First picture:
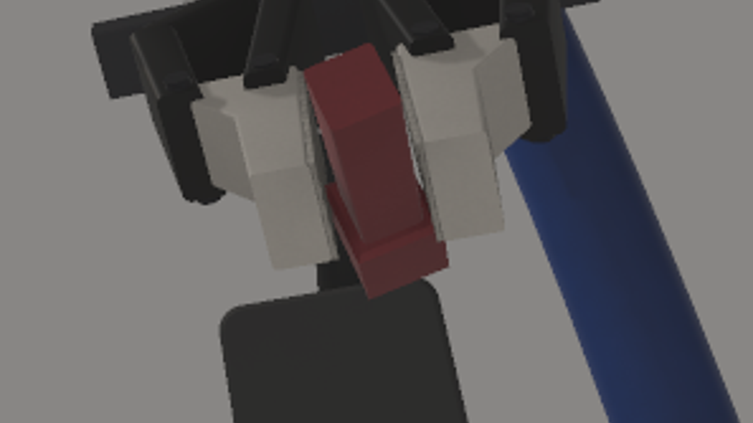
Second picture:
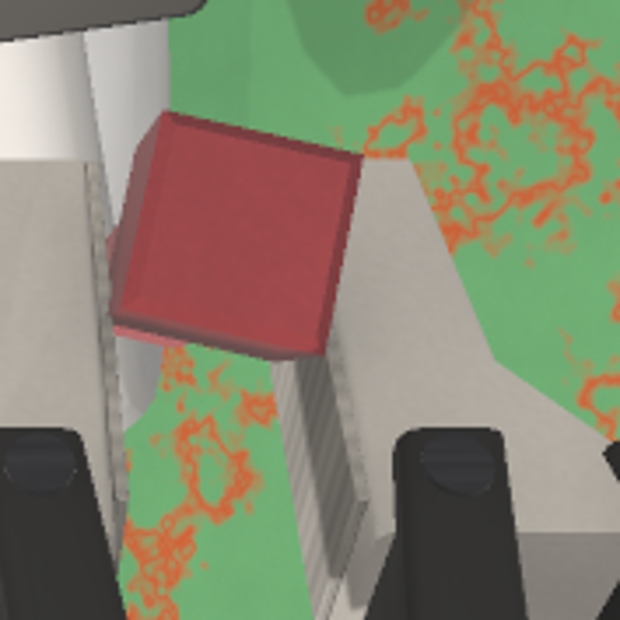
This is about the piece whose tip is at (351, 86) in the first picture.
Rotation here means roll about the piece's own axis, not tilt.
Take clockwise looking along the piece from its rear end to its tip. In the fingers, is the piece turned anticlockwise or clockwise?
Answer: Clockwise

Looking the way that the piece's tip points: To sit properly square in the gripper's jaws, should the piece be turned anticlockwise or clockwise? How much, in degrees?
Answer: Anticlockwise, 13.1°
